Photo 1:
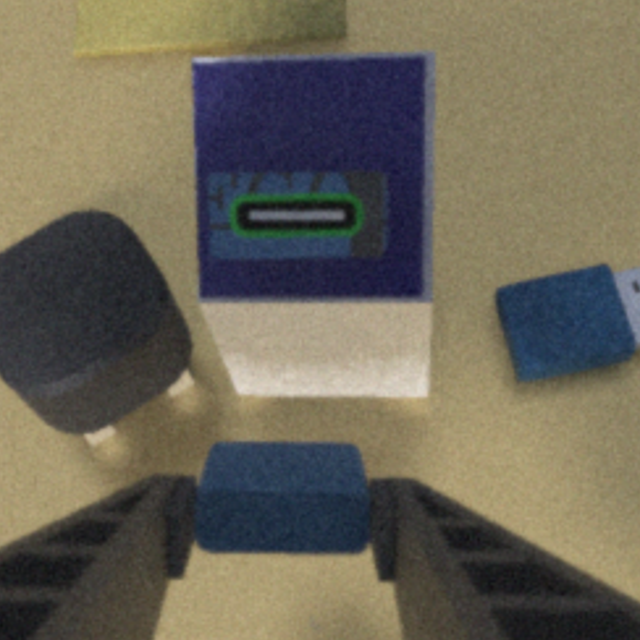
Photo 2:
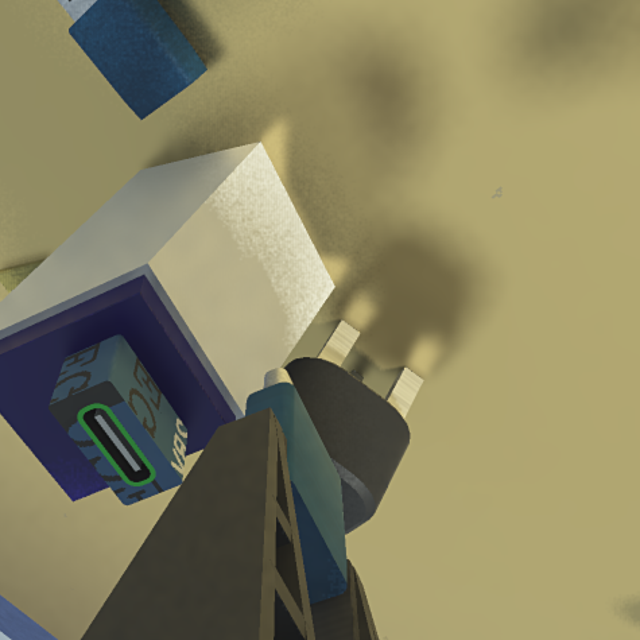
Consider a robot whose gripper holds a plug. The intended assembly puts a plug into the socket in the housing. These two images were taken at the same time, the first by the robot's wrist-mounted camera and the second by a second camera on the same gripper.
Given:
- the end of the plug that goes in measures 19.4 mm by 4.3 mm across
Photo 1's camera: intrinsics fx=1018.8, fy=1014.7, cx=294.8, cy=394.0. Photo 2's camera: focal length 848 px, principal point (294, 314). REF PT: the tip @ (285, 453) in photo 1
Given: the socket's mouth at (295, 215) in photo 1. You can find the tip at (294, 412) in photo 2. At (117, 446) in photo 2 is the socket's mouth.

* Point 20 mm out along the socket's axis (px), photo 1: (280, 218)
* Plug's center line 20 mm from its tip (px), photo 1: (284, 488)
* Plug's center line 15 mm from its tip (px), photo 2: (294, 460)
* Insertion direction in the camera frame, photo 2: [-0.04, -0.51, 0.86]
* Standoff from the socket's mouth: 11 mm
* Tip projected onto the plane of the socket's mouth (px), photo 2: (292, 377)
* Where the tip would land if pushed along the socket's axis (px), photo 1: (293, 437)
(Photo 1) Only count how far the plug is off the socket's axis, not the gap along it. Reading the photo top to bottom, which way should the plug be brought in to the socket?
Toward the top
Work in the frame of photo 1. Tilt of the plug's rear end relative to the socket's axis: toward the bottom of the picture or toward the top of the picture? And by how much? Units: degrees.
0 degrees
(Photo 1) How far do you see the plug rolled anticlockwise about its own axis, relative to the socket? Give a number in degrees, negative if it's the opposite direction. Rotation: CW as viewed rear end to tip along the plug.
-2
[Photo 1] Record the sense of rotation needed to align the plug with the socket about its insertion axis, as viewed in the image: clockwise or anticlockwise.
anticlockwise
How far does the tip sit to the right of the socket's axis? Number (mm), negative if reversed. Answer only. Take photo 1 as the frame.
0
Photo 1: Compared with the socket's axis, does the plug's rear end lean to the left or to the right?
Right
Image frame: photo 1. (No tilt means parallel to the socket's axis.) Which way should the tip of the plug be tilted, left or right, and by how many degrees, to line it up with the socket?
Right, 7 degrees
